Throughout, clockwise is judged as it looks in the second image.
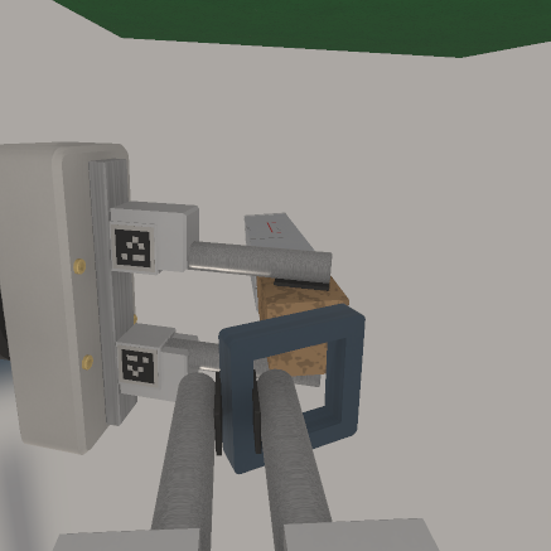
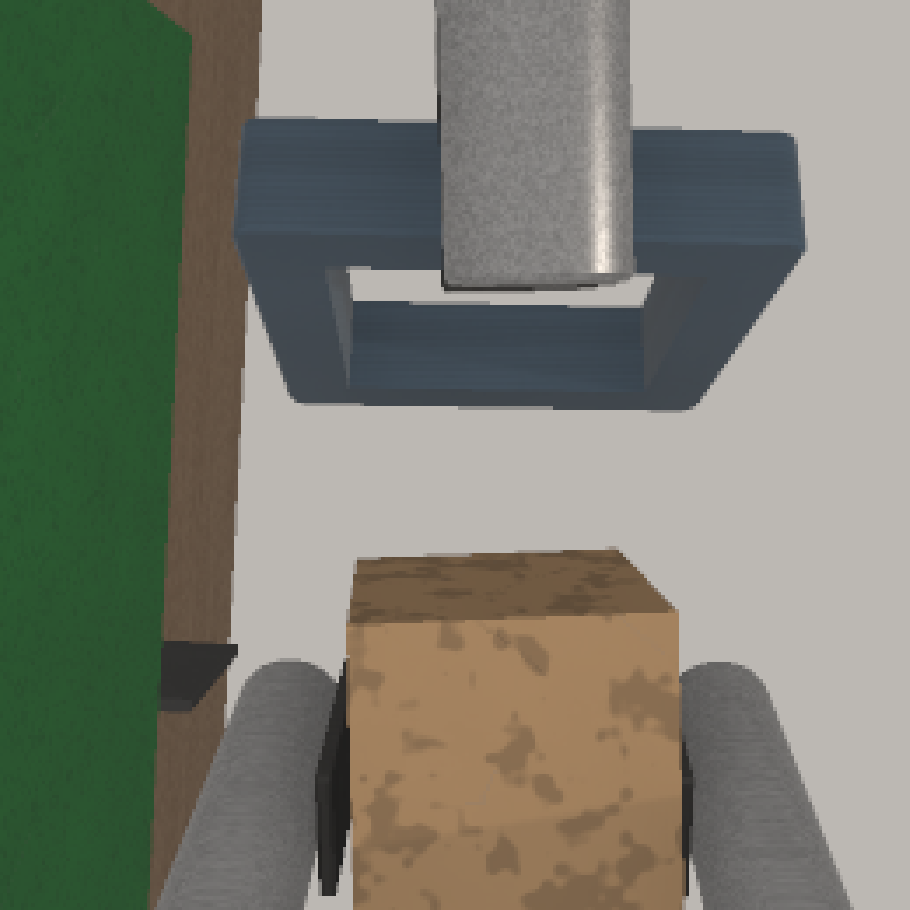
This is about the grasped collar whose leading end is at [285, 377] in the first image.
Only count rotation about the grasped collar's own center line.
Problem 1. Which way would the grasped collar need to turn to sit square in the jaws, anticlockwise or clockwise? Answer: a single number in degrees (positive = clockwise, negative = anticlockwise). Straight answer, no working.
1
